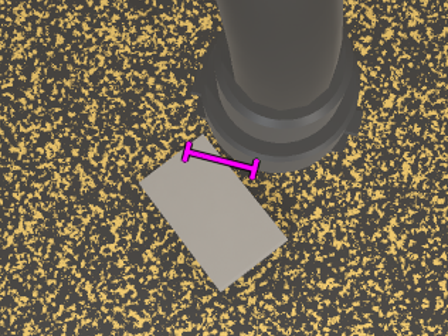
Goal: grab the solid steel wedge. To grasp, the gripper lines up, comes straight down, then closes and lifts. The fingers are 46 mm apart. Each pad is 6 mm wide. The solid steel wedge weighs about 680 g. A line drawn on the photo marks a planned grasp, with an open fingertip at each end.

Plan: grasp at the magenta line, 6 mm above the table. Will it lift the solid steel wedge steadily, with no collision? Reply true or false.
false
